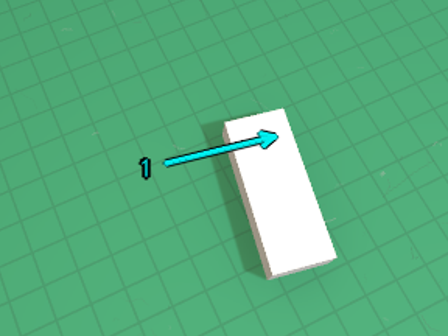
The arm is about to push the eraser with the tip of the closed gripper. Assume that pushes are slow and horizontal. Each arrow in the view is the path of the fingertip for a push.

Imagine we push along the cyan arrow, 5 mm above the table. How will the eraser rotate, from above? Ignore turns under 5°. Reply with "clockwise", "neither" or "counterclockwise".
clockwise
